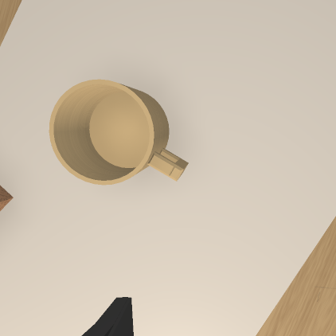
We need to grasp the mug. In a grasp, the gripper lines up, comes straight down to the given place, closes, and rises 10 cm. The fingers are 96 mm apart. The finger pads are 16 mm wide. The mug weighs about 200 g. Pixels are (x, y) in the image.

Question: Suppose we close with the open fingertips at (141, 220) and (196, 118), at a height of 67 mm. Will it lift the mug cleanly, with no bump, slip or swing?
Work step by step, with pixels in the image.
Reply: Way in: clear.
Between the pads: nothing. They close 3 mm short of it.
Answer: No
